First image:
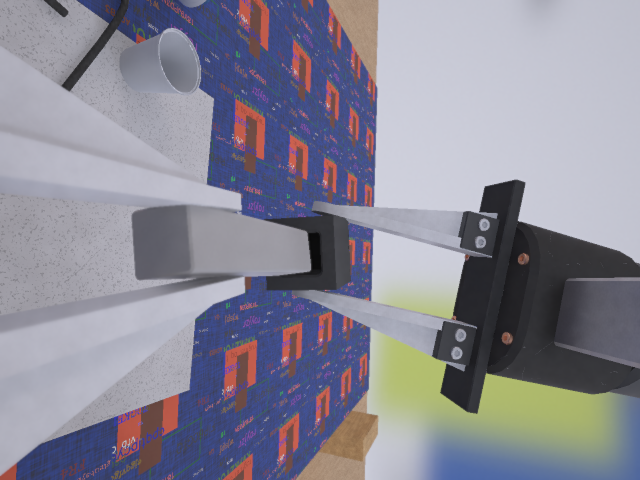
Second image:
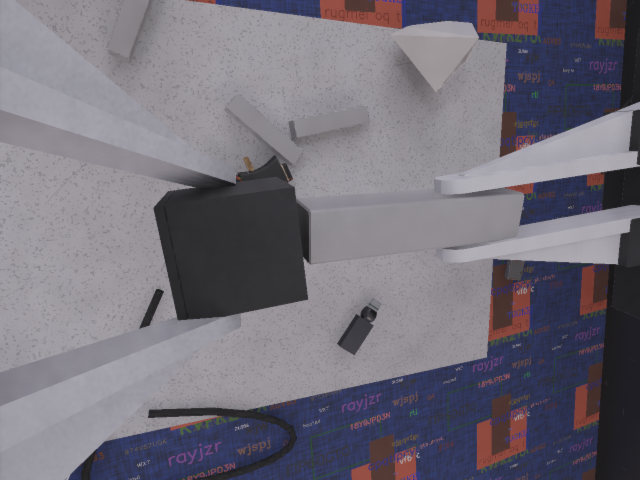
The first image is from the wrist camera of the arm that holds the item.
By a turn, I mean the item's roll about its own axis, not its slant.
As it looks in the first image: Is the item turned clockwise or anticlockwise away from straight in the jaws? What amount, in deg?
6 degrees anticlockwise

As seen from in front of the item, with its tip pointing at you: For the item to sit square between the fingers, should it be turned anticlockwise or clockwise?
anticlockwise
